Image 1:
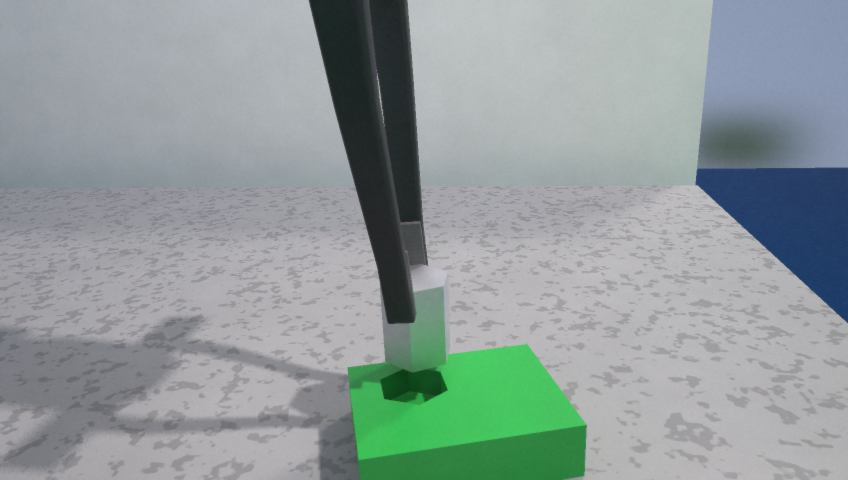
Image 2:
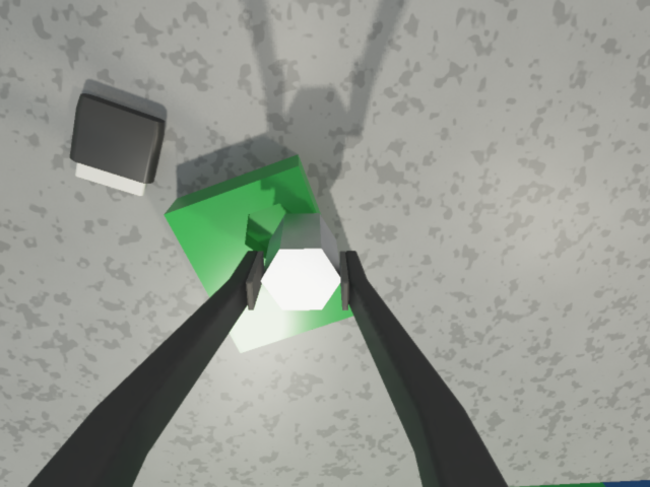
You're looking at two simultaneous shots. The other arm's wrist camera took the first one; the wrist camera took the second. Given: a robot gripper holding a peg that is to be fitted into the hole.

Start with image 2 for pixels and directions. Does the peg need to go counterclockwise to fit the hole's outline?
Yes
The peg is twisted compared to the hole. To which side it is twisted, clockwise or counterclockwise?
Clockwise
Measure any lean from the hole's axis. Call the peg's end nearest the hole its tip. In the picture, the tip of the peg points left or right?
right
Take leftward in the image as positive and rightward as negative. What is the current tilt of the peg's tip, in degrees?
-2°
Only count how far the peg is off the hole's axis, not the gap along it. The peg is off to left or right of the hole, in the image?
Right
